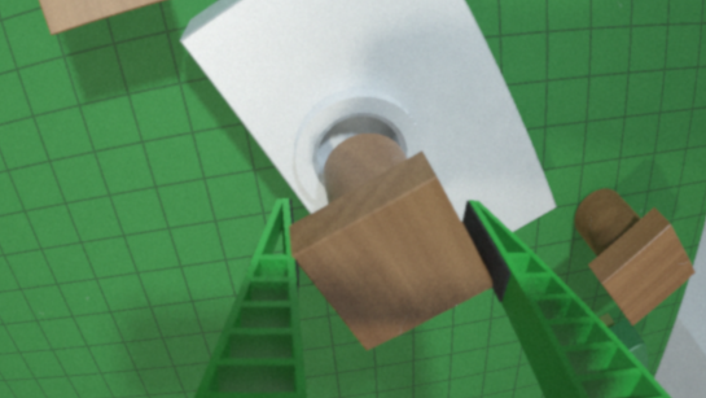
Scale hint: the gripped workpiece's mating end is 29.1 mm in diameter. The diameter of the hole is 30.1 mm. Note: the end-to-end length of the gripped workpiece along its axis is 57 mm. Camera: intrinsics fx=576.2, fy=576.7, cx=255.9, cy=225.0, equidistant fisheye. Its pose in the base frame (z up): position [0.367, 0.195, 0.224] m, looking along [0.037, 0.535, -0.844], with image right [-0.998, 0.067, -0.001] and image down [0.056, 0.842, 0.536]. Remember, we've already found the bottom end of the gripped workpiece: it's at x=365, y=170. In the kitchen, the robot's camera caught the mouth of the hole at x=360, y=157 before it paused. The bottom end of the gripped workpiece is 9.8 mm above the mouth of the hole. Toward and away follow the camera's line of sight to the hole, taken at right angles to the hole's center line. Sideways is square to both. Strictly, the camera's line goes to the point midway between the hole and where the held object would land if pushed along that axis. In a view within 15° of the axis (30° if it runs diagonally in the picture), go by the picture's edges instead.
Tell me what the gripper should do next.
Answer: It's lined up and straight, so slide it straight in.
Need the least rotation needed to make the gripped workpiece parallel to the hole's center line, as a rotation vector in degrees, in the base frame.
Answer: [0, 0, 0]
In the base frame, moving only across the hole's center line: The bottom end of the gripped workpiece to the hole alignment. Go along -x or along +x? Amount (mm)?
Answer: 0 mm
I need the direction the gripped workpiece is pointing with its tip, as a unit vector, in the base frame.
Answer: [0.00, 0.00, -1.00]
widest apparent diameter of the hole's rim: 85 px
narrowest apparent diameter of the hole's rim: 75 px
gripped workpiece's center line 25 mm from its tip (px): x=378, y=208
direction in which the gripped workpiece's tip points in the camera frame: [0.00, -0.54, 0.84]
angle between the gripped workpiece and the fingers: 0°
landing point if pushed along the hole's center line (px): x=360, y=157
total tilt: 0°
